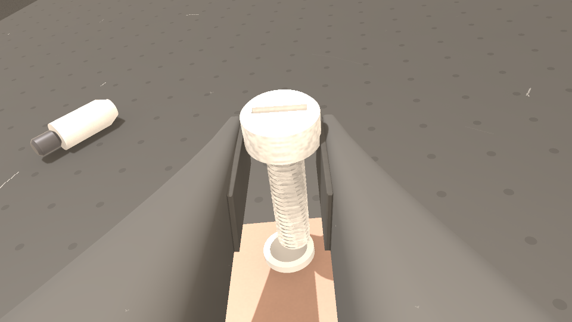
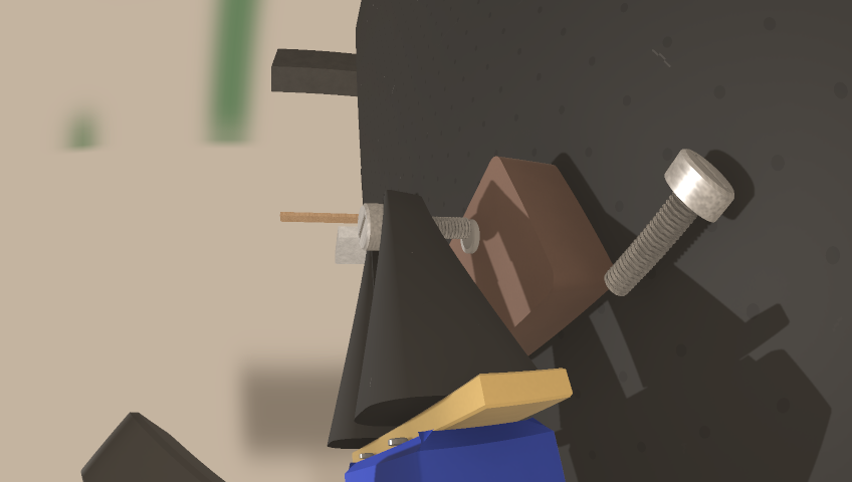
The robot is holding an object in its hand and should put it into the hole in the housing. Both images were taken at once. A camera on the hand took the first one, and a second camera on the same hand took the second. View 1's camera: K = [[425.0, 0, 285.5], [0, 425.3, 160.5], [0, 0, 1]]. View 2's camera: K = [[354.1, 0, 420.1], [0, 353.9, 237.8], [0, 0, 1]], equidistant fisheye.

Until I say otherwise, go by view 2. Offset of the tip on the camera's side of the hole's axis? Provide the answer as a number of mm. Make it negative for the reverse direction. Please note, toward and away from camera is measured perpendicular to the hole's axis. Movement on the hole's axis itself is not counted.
-0.7
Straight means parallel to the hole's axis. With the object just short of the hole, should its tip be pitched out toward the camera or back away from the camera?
Out toward the camera
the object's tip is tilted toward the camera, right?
no
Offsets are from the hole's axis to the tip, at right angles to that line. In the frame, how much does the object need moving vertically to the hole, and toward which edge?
3.6 mm, toward the bottom edge
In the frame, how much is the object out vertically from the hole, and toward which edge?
3.6 mm, toward the top edge
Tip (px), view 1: x=294, y=237
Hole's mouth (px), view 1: x=288, y=247
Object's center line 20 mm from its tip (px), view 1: x=288, y=191
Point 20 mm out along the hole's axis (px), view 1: x=278, y=197
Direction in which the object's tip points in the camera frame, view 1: [0.09, 0.75, 0.65]
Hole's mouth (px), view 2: x=467, y=236
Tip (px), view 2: x=465, y=228
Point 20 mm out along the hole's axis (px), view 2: x=424, y=235
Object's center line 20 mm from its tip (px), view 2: x=424, y=227
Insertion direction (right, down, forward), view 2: [0.95, 0.02, 0.30]
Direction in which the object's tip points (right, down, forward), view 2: [0.92, 0.00, 0.38]
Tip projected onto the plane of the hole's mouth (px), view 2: x=466, y=228
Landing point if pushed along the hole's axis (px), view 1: x=294, y=238
